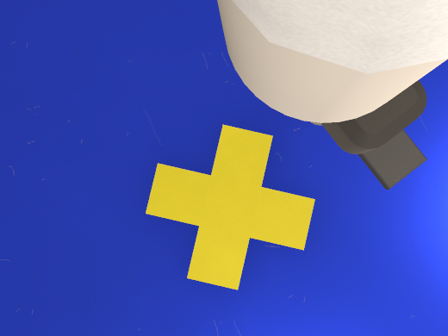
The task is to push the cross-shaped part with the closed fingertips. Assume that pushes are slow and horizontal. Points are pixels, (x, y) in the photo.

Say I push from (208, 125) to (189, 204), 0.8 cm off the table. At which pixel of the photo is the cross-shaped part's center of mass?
(230, 206)

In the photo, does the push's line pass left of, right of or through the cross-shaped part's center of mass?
Left of it

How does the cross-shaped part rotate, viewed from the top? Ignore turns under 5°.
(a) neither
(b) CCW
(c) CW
b
